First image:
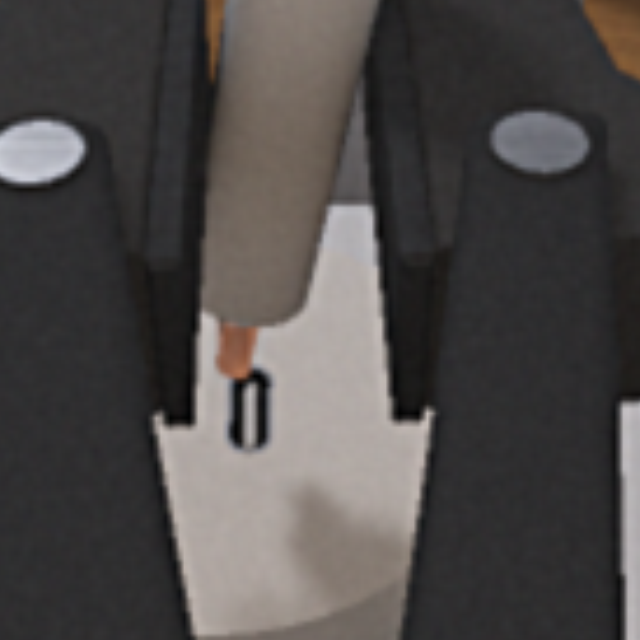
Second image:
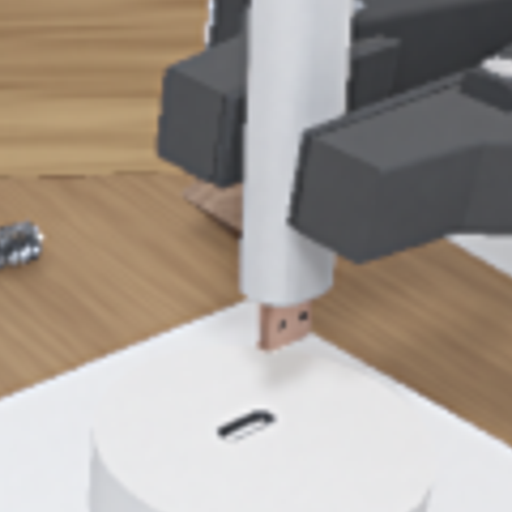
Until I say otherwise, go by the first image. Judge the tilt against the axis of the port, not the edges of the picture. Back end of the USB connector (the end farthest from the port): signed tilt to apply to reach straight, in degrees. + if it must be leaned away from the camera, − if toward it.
2°
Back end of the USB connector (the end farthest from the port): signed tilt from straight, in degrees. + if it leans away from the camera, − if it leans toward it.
-2°
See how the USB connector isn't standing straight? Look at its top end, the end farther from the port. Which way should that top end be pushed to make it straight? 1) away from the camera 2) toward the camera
1
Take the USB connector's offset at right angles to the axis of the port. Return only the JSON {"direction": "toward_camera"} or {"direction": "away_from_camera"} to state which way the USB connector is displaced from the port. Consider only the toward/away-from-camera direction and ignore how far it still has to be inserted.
{"direction": "toward_camera"}
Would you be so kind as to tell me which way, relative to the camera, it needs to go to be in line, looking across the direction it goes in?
Away from the camera
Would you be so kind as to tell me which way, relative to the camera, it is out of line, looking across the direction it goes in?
Toward the camera
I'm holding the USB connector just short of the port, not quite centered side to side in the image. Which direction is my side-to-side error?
Leftward.
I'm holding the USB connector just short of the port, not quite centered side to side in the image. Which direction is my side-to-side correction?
Rightward.
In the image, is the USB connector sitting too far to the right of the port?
No
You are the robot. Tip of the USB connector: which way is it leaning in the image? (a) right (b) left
b
